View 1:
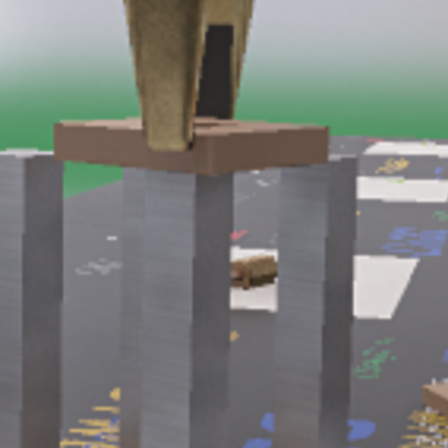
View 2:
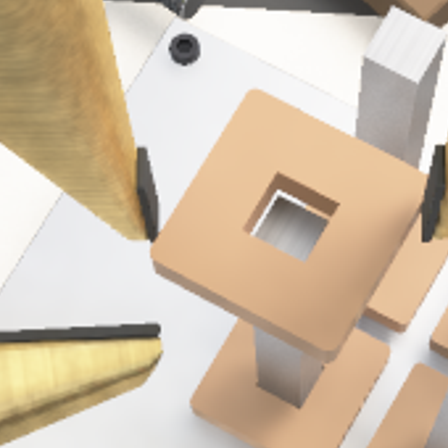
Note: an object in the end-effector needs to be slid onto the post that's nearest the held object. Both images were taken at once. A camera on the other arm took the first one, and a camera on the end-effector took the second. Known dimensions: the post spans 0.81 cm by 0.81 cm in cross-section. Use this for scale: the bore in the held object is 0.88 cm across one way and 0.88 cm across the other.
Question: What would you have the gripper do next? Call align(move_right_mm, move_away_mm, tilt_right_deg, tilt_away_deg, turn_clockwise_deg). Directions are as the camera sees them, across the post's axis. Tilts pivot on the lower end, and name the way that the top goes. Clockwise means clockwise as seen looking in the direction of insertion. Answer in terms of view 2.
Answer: align(0.0, 0.2, 0, 0, 0)
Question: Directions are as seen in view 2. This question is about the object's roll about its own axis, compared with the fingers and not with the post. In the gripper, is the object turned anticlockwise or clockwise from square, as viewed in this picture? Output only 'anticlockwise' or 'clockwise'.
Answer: clockwise
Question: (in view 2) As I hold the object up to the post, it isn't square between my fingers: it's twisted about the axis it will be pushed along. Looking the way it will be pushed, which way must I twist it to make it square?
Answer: Counterclockwise
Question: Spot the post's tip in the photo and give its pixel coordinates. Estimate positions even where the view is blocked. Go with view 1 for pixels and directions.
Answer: (189, 168)
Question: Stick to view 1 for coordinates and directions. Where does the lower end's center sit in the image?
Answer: (191, 161)
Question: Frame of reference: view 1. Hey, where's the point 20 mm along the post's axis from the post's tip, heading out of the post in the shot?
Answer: (193, 11)
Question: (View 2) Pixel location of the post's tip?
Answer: (290, 235)
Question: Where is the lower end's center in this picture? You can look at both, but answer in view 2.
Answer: (290, 233)
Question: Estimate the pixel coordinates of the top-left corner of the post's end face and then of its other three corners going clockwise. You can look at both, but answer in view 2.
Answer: (278, 194), (334, 223), (303, 276), (246, 247)
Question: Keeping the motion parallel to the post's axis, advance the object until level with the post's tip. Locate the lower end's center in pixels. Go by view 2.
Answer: (290, 236)
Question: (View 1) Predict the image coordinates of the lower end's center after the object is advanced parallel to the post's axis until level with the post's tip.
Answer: (191, 168)
